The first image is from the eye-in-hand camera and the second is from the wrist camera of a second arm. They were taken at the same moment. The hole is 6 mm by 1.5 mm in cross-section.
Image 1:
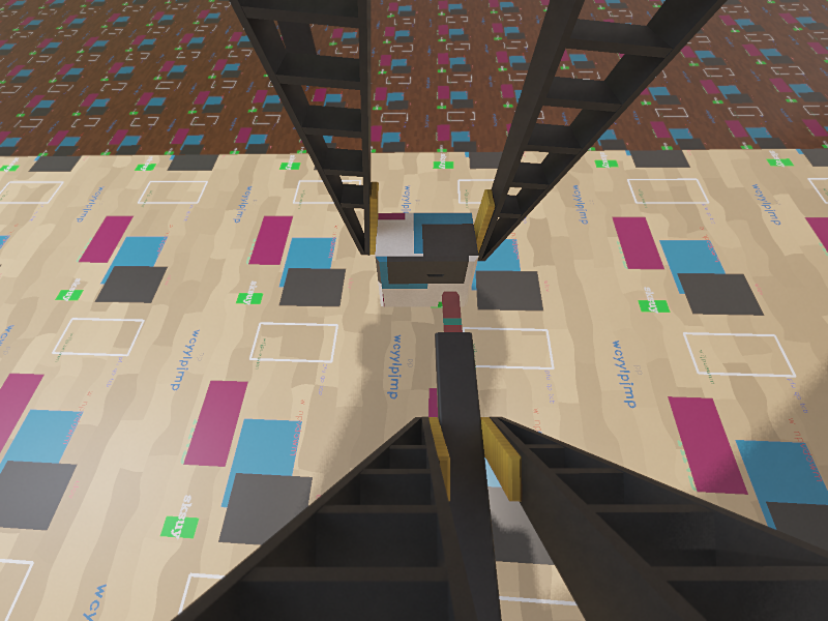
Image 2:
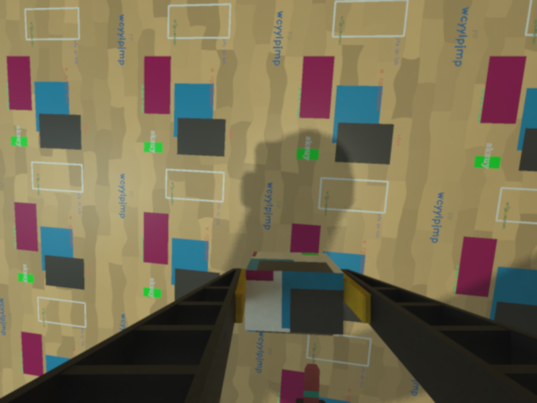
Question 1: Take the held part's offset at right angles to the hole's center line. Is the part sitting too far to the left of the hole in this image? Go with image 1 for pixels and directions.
No
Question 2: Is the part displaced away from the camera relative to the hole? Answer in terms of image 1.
No
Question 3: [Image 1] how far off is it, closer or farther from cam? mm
closer, 5 mm
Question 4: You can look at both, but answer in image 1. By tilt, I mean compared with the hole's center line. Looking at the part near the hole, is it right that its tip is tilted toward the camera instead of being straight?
Yes
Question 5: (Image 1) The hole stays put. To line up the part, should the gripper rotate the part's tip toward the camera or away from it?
Rotate the tip 4° away from the camera.
